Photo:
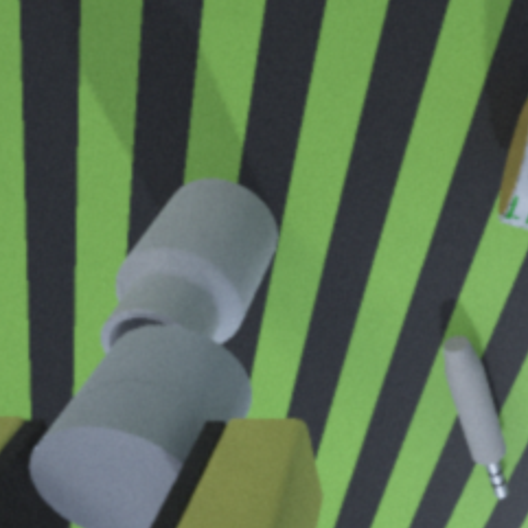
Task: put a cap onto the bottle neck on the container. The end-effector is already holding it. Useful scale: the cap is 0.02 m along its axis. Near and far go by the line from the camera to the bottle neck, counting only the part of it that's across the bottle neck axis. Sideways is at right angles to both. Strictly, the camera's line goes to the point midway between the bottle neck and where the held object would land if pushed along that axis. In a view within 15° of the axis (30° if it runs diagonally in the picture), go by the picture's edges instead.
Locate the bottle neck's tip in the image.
(150, 349)
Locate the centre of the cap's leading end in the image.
(181, 381)
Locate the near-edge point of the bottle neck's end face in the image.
(167, 317)
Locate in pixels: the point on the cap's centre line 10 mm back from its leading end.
(151, 431)
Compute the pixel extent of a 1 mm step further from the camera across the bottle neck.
5.0
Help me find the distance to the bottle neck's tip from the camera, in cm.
12.5 cm
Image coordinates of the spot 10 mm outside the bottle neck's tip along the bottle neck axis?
(123, 395)
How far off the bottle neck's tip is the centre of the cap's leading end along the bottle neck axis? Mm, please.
8.8 mm
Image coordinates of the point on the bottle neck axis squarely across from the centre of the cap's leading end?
(126, 389)
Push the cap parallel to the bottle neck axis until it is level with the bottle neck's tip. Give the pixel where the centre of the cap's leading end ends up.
(201, 342)
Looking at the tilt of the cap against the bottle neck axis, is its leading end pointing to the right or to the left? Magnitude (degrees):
2° right
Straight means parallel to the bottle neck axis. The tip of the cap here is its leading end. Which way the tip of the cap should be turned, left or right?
It should be turned to the left.
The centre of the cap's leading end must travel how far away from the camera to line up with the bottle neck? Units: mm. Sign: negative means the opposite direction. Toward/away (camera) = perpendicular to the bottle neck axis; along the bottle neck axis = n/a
5.6
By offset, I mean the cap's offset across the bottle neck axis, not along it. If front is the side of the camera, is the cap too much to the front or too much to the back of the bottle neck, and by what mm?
Too much to the front, 5.6 mm.
